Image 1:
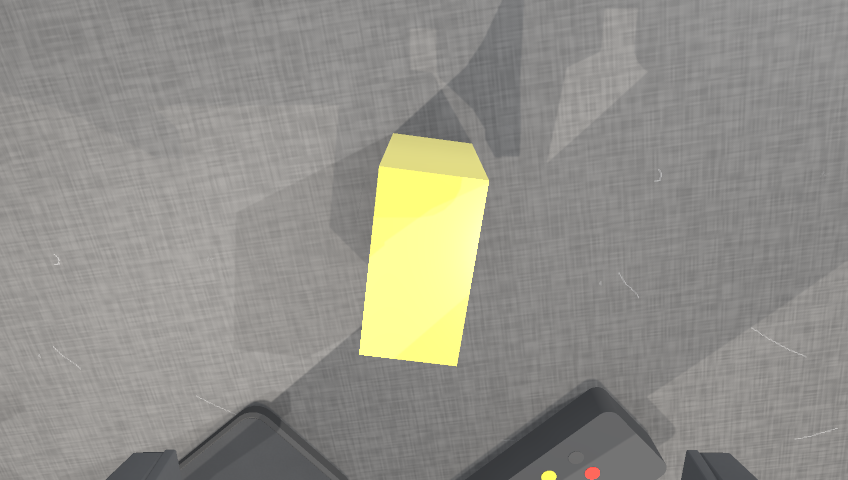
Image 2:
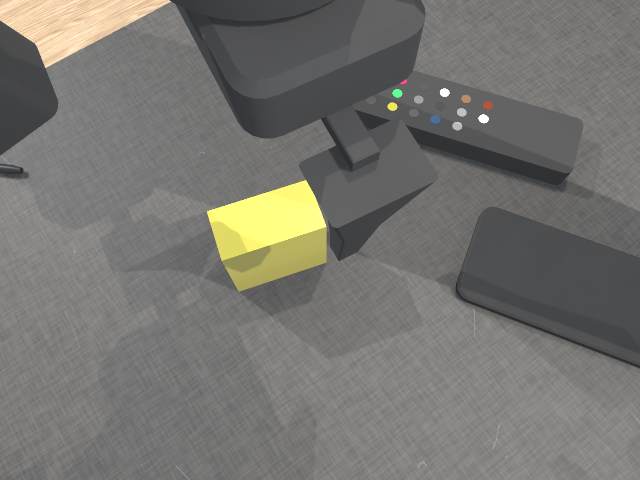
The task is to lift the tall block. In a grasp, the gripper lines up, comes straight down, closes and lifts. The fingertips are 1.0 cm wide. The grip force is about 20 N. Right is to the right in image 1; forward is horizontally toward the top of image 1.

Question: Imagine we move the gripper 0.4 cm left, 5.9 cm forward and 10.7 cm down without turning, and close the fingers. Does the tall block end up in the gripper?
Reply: No
